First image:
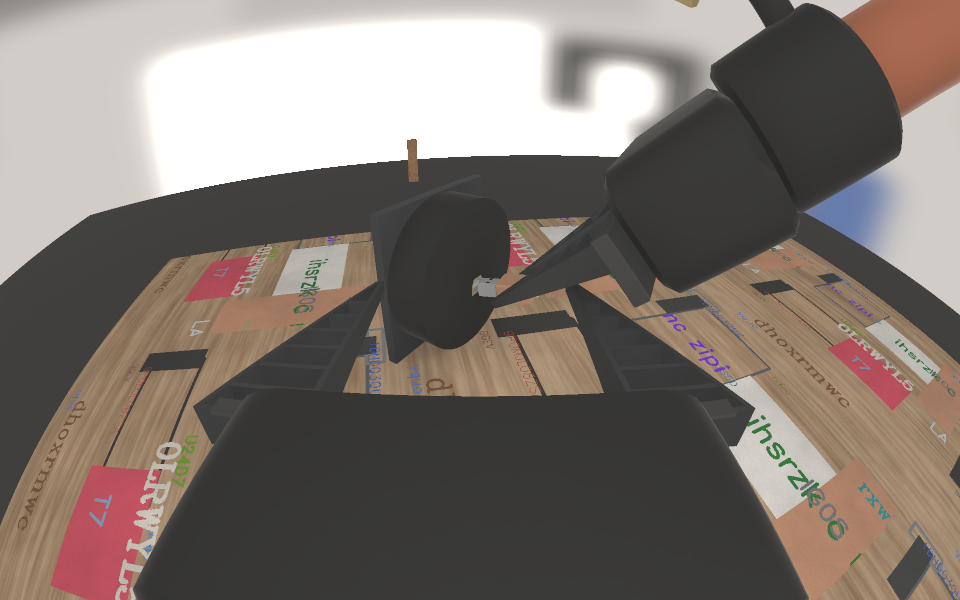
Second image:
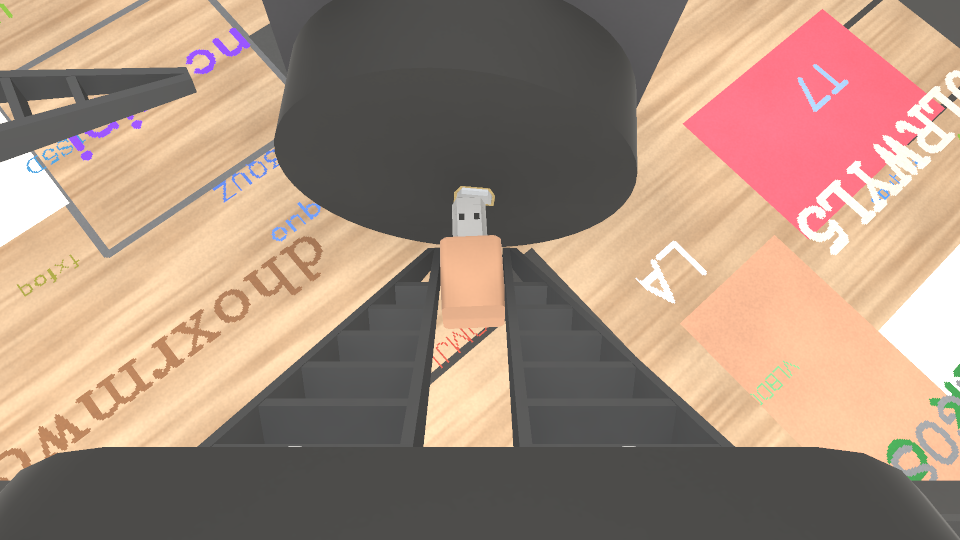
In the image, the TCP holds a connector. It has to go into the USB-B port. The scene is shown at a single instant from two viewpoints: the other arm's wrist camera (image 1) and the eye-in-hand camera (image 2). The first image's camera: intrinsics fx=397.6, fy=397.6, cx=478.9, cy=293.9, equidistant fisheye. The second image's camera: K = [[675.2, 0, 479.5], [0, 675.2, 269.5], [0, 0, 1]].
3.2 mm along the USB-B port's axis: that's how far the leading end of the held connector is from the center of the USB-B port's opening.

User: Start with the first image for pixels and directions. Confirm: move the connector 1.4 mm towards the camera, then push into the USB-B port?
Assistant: No. That move goes the wrong way. Tilt the connector's rear end 13 degrees down in the image, pivoting on its tip. Turn it 4 degrees clockwise, as seen from its rear end. Shift the connector 1.4 mm away from the camera. Then guide it straight in.
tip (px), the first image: [480, 286]
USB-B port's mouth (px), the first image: [477, 284]
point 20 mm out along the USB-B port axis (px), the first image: [509, 295]
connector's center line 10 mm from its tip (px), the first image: [497, 287]
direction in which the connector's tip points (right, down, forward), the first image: [-0.88, -0.07, 0.47]
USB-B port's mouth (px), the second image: [474, 195]
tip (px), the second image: [468, 205]
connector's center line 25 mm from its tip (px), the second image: [472, 297]
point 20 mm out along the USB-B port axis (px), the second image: [468, 273]
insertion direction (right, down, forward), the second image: [0.07, -0.93, 0.35]
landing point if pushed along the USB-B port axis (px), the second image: [469, 194]
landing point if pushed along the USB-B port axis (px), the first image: [476, 284]

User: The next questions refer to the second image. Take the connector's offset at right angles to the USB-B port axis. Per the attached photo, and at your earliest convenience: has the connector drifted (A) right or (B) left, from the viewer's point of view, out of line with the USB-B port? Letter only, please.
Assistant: B

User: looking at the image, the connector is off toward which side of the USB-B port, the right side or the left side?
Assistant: the left side
